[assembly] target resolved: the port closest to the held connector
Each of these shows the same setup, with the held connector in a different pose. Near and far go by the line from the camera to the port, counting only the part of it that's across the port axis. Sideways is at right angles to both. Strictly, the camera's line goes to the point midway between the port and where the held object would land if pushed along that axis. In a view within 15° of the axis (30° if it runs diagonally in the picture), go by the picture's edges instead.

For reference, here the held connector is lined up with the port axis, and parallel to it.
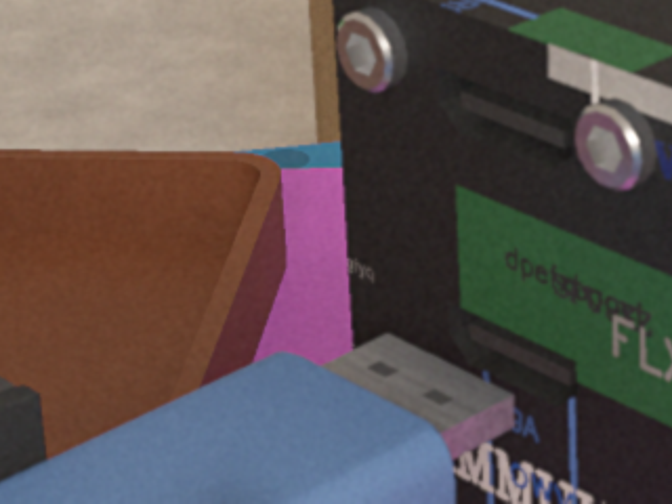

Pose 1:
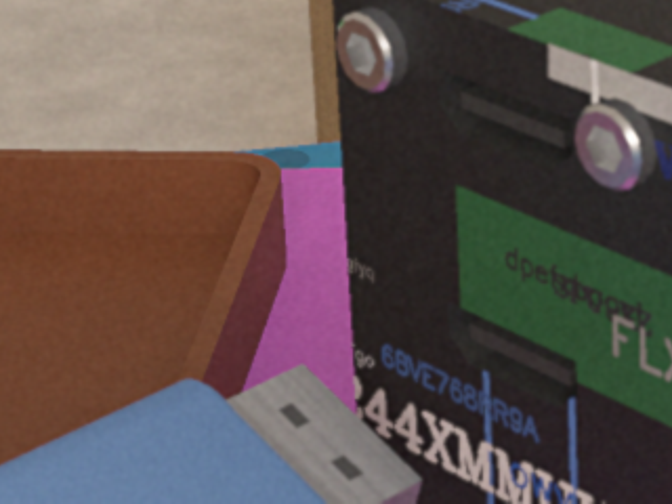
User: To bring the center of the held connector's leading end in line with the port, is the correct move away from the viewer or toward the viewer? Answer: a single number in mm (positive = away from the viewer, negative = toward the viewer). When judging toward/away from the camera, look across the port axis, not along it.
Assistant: -3.0
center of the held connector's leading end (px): [358, 440]

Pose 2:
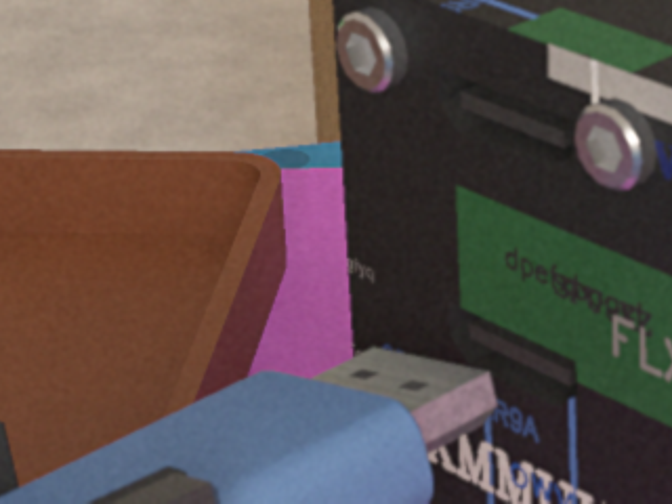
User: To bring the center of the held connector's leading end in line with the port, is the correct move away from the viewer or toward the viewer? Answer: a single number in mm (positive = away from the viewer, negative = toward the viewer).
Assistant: 2.8
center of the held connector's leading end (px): [438, 385]

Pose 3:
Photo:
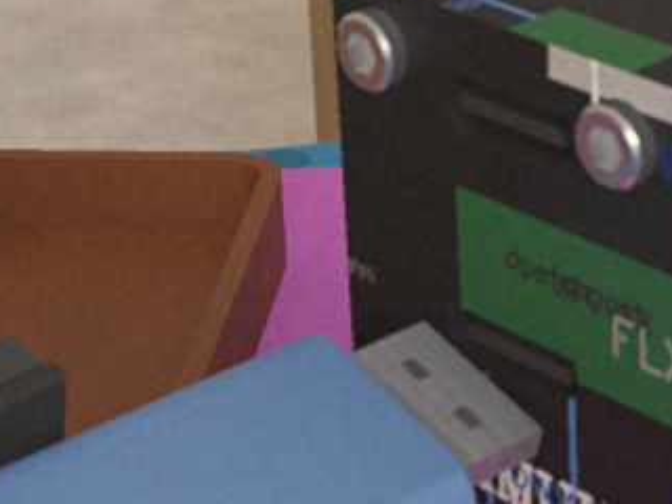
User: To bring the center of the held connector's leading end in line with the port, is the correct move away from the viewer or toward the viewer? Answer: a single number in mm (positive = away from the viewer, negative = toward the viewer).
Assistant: 1.4
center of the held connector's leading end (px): [479, 395]

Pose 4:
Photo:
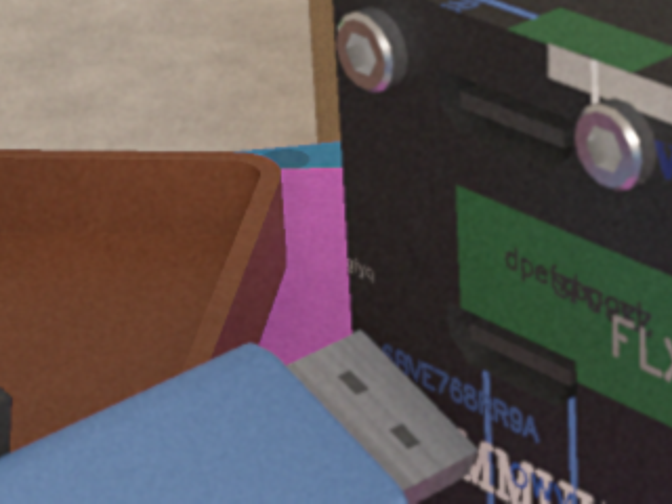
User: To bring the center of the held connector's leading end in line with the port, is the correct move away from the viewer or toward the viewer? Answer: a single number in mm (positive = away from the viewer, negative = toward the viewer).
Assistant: -2.3
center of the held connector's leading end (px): [414, 408]
